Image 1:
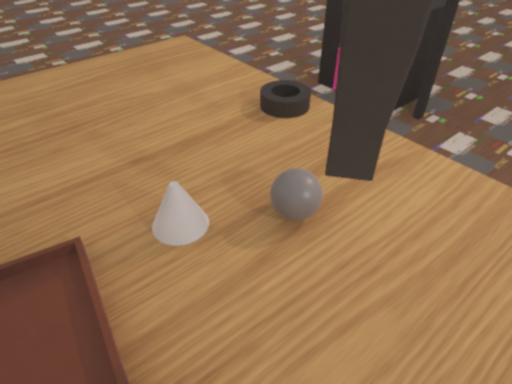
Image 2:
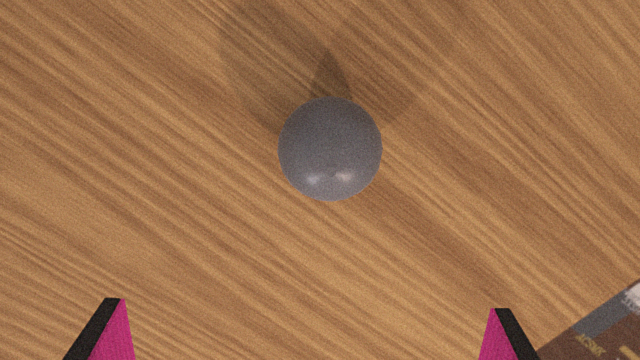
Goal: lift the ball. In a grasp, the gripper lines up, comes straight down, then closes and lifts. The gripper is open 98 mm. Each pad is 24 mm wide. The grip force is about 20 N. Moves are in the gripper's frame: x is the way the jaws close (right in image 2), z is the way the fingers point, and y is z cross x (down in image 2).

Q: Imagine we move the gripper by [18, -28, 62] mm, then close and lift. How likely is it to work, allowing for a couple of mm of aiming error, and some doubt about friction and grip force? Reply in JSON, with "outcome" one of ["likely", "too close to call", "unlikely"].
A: {"outcome": "likely"}

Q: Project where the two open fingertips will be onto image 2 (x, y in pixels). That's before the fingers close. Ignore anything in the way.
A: [229, 152] and [495, 160]

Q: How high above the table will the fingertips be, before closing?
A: 23 mm

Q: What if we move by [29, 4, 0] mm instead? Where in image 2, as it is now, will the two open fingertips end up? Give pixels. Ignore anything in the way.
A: [235, 346] and [579, 354]

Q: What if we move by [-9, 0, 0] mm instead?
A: [99, 331] and [451, 340]

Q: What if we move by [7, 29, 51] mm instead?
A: [202, 295] and [448, 302]

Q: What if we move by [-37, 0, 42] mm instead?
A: [68, 244] and [344, 252]

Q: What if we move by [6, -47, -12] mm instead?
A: [108, 206] and [565, 219]

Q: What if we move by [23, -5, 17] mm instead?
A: [222, 280] and [541, 289]
